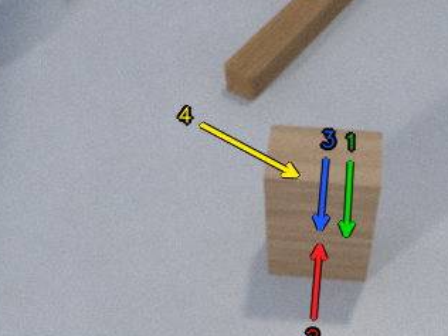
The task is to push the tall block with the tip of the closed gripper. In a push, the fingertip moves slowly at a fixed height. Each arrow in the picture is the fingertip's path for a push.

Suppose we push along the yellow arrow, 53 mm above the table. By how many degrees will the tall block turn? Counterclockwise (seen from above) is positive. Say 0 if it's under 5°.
0
